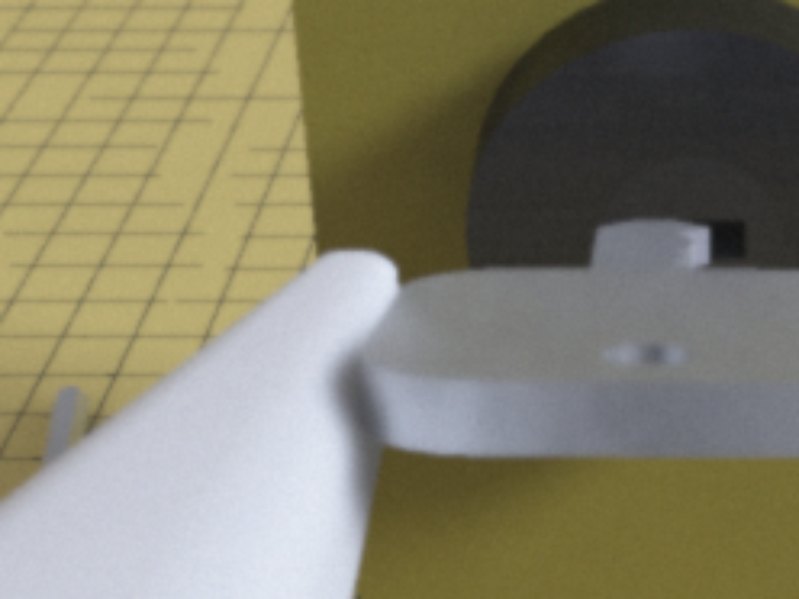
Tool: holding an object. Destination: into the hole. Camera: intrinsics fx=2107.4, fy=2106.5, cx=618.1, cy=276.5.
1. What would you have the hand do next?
Tilt the object's rear end 18° away from the camera, pivoting on its tip. Move the object 2.4 mm right and 6.6 mm away from the camera. Then guide it straight in.
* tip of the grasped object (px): (654, 237)
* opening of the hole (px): (690, 239)
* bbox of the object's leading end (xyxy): [638, 220, 670, 255]
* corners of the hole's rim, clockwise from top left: (635, 221), (745, 220), (745, 258), (636, 259)
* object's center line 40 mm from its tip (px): (648, 386)
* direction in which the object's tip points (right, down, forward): [0.02, -0.19, 0.98]
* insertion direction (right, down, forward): [0.01, -0.49, 0.87]
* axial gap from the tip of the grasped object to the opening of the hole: 12.0 mm
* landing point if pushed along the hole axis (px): (654, 155)
